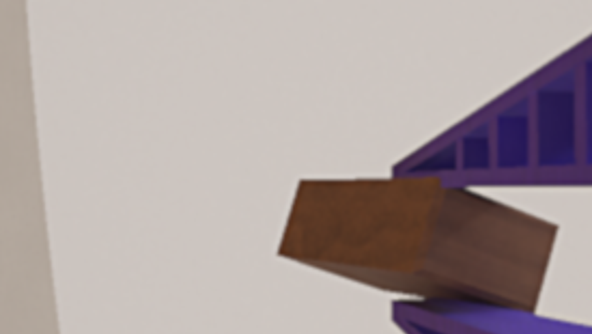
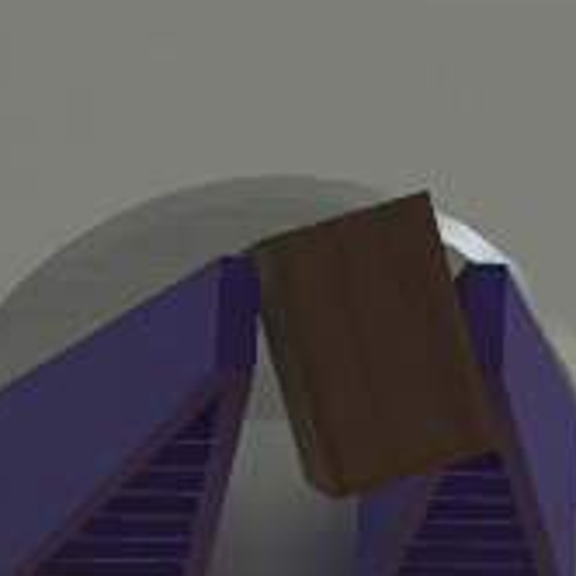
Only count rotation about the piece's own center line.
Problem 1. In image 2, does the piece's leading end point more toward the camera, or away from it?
toward
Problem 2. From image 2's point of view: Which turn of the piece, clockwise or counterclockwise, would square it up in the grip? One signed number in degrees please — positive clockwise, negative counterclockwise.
19
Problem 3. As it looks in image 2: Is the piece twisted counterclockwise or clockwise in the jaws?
counterclockwise
